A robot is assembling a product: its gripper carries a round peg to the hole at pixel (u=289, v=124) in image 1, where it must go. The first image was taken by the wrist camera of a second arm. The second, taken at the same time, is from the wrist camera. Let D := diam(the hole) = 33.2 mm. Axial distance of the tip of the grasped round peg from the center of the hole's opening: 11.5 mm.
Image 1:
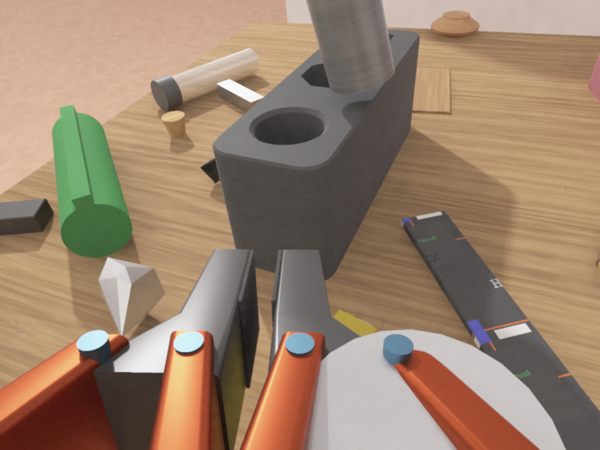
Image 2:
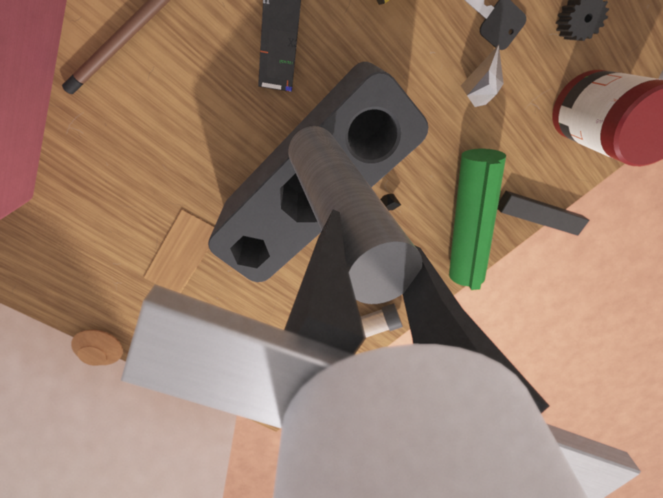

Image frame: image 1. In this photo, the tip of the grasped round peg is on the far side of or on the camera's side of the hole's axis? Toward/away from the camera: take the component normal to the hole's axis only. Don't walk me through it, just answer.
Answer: Far side
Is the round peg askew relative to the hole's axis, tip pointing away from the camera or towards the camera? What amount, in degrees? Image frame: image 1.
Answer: Towards, 1 degree
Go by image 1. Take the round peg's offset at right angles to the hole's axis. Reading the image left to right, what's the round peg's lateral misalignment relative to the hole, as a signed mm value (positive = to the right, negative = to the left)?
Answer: +34.9 mm
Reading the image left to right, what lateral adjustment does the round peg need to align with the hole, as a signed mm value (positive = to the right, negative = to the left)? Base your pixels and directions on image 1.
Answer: -34.9 mm
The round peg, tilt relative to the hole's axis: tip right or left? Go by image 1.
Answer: Right
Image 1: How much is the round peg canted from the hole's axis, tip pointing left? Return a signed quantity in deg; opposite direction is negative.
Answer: -13
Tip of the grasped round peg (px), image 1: (361, 78)
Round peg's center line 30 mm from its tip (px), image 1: (347, 13)
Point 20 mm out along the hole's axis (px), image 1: (285, 82)
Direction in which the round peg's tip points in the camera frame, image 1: [0.30, 0.74, 0.60]
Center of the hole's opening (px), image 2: (373, 136)
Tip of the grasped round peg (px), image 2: (312, 150)
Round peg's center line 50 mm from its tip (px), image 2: (334, 187)
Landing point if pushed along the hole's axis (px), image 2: (312, 145)
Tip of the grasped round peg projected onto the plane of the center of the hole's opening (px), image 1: (361, 101)
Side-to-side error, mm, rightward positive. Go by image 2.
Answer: -39.9 mm
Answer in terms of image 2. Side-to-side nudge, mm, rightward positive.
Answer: 39.9 mm
